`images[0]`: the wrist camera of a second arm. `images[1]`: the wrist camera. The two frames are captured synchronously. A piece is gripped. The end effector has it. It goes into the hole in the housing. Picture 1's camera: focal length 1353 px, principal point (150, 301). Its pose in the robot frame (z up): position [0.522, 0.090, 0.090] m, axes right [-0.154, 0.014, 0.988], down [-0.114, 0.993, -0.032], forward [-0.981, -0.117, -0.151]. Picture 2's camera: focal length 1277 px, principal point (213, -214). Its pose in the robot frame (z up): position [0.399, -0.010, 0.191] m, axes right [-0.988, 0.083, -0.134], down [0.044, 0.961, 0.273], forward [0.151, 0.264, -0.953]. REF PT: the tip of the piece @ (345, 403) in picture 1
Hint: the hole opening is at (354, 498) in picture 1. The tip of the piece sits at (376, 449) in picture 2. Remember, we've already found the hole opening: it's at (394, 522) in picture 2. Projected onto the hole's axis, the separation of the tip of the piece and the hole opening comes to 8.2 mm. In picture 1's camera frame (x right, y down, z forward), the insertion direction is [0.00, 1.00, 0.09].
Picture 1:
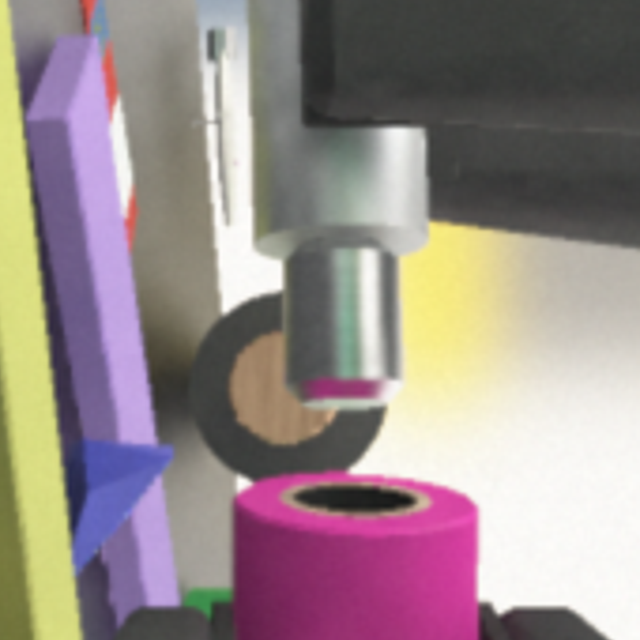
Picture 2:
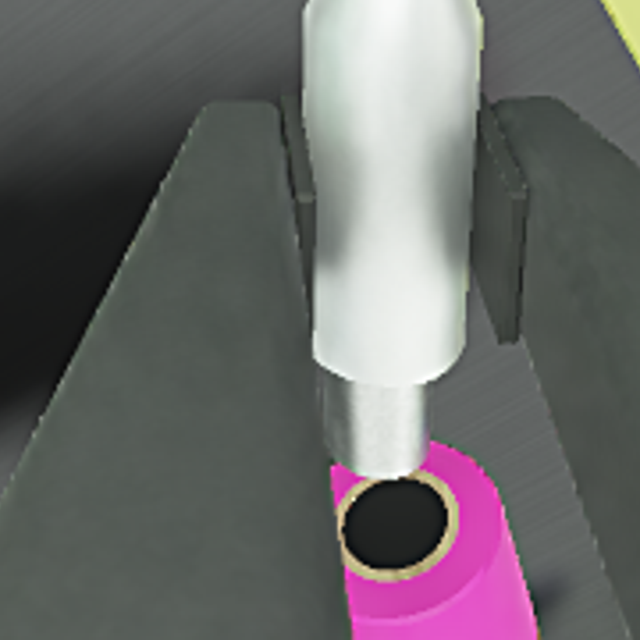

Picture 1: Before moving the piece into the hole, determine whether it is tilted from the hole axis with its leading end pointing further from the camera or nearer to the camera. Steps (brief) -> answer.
If it were straight, the piece would be seen about 81° from end-on
It's seen about 97° from end-on
Its tail end leans 97 - 81 = 16° further from the camera, so its leading end points nearer to the camera
So: Nearer
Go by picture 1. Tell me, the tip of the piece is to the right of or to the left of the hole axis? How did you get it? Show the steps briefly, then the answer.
Leading end at (345, 403), hole at (354, 498)
Gap along the axis ≈ 8.2 mm
Pushed straight in, it lands at (343, 497)
Its miss has a component of 10.7 px to the left
Scale that way ≈ 11.72 px/mm
Offset = 10.7 / 11.72 = 0.9 mm
So: Left
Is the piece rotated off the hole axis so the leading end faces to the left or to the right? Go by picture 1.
Right
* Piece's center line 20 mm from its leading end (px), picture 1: (337, 179)
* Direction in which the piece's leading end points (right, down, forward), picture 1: [0.01, 0.98, -0.20]
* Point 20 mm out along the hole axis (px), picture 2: (341, 360)
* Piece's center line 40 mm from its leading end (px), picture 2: (390, 79)
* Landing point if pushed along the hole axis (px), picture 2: (397, 514)
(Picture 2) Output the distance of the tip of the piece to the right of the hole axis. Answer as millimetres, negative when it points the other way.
0.5
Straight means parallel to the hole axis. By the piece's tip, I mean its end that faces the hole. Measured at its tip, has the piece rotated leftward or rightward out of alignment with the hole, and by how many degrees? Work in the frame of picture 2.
Leftward, 16°
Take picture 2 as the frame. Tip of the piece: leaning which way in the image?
Left
